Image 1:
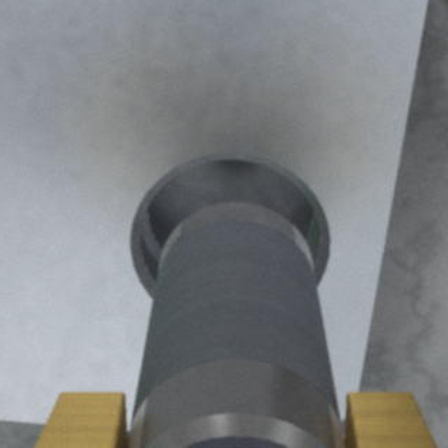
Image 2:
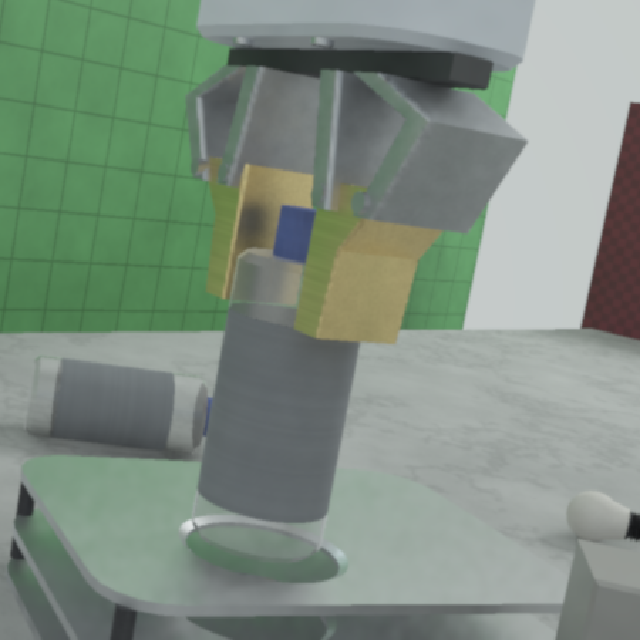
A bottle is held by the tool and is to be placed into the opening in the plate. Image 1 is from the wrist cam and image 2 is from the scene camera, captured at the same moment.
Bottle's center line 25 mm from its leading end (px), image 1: (236, 333)
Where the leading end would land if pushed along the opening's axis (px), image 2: (252, 549)

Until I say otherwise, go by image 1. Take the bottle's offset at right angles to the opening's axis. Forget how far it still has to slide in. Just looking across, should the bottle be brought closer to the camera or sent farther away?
closer
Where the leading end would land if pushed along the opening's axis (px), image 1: (236, 261)
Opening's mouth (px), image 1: (230, 246)
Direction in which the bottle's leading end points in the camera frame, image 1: [0.00, -0.31, 0.95]
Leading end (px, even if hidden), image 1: (236, 267)

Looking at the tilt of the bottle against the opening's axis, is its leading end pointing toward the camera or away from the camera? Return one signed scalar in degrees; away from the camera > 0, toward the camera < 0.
0.0
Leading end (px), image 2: (254, 539)
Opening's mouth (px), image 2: (263, 546)
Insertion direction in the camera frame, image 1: [0.00, -0.31, 0.95]
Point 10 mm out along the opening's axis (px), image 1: (229, 268)
